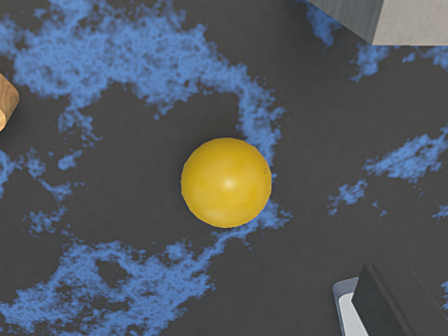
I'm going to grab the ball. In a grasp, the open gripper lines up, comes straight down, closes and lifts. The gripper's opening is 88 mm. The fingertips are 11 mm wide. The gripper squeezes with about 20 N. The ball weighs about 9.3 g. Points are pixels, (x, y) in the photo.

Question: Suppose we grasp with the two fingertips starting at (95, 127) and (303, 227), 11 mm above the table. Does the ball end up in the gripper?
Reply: Yes.
